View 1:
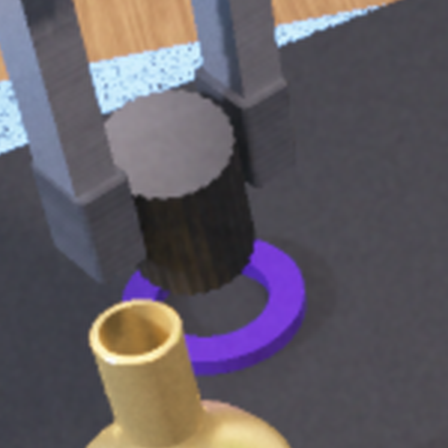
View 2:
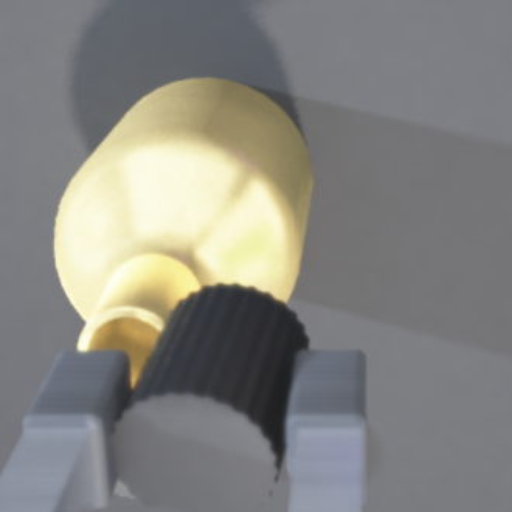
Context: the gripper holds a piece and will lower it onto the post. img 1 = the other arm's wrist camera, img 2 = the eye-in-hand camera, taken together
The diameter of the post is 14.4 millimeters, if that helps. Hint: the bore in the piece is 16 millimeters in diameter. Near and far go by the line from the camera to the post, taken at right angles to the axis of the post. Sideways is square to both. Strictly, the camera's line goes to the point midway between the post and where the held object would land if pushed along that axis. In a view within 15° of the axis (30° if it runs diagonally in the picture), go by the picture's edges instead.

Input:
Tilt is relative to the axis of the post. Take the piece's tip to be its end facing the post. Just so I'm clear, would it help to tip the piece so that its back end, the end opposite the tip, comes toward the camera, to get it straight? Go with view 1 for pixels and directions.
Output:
No
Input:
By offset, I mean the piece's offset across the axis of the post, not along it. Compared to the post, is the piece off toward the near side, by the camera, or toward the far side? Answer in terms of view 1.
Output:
Toward the far side, 11 mm.
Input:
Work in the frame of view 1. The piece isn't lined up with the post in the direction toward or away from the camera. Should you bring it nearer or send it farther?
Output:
Nearer
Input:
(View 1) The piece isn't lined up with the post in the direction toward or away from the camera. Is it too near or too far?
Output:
Too far
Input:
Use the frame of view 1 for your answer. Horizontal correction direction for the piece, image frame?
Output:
left
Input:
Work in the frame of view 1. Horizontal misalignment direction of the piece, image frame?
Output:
right
